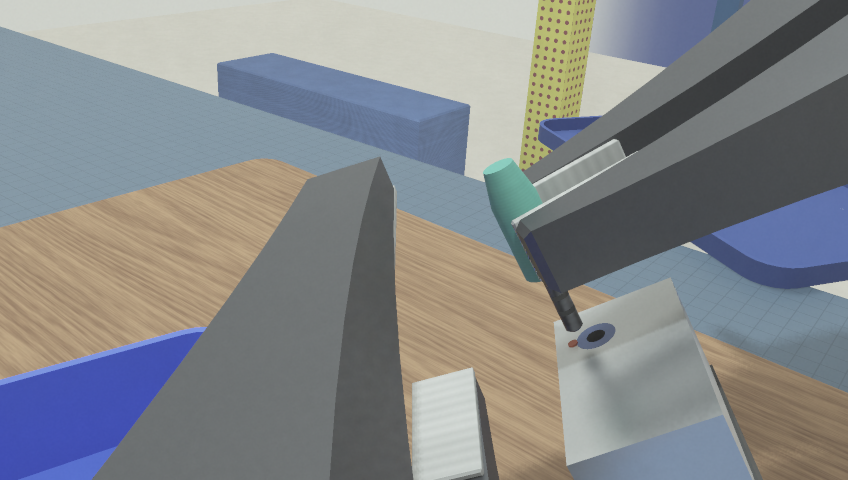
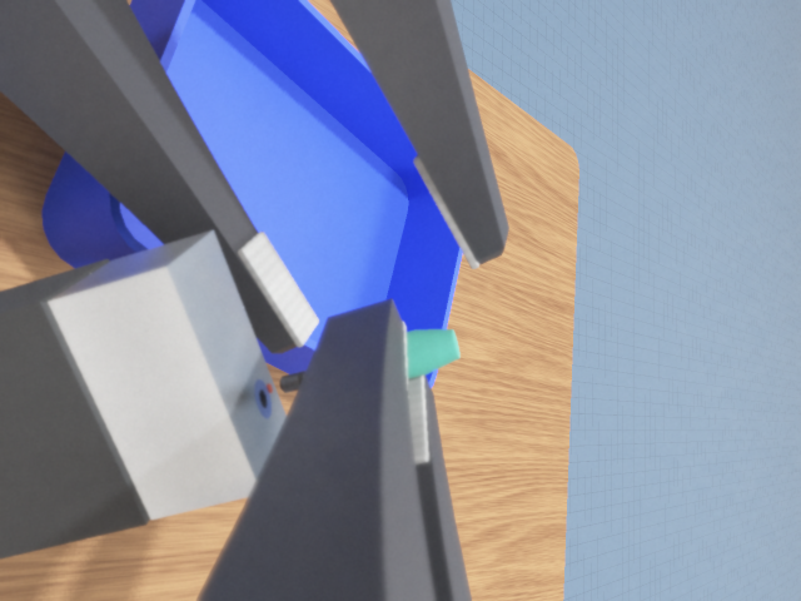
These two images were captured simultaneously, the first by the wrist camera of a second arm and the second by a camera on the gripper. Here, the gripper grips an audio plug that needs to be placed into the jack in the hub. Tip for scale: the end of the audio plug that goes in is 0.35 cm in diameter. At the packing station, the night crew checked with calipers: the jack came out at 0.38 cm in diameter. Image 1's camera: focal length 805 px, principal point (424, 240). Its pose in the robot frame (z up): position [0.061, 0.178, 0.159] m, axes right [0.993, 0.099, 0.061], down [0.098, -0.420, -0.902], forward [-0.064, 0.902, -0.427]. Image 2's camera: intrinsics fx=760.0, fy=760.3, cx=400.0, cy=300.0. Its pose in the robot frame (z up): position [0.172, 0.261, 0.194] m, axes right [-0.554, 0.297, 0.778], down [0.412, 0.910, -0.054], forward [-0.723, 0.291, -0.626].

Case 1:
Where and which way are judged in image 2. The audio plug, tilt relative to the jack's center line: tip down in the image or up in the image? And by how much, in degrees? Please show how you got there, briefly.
Tip at (281, 385)
30 mm back along its center line: (424, 351)
If it were straight, that would be at (424, 348)
The difference has a component of 3.1 px down in the image
At about 5.14 px/mm, that's 3.1 / 5.14 = 0.6 mm
Its tail end leans asin(0.6 / 30) = 1° that way, so its tip points up in the image
Answer: up, 1°
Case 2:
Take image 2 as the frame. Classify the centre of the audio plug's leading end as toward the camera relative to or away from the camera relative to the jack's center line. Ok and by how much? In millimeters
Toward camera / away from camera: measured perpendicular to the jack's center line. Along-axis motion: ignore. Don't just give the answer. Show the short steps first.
Image 2: tip at (281, 385), jack at (263, 398)
Image 1: tip at (575, 328), jack at (595, 336)
Let g be the gap along the axis, d the offset away from image 2's camera, and s the offset downward in image 2
s ≈ -1.7 mm
In image 2 it looks 4.3 mm out along the axis: 0.93 g + 0.36 d = 4.3
In image 1 it looks -2.9 mm across the axis (right is positive): -0.87 d + 0.5 s = -2.9
Solving: g = 3.7 mm, d = 2.4 mm
Answer: away, 2.4 mm
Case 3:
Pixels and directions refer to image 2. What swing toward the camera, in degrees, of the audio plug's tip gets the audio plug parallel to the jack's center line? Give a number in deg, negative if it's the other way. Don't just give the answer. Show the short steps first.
If it were straight, the audio plug would be seen about 71° from end-on
It's seen about 70° from end-on
Its tail end leans 71 - 70 = 1° toward the camera, so its tip points away from the camera
Answer: 1
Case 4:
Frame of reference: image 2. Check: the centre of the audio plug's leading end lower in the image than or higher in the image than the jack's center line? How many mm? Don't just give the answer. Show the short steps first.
Tip at (281, 385), jack at (263, 398)
Gap along the axis ≈ 3.7 mm
Pushed straight in, it lands at (265, 389)
Its miss has a component of 8.6 px up in the image
Scale that way ≈ 4.99 px/mm
Offset = 8.6 / 4.99 = 1.7 mm
Answer: higher, 1.7 mm
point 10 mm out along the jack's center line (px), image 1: (575, 295)
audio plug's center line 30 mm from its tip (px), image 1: (512, 196)
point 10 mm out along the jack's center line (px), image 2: (309, 386)
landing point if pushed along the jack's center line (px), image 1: (582, 343)
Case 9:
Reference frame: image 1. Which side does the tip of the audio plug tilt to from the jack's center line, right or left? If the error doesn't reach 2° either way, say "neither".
neither
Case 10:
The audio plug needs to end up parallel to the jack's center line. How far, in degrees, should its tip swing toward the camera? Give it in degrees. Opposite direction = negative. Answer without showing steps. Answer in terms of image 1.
-1
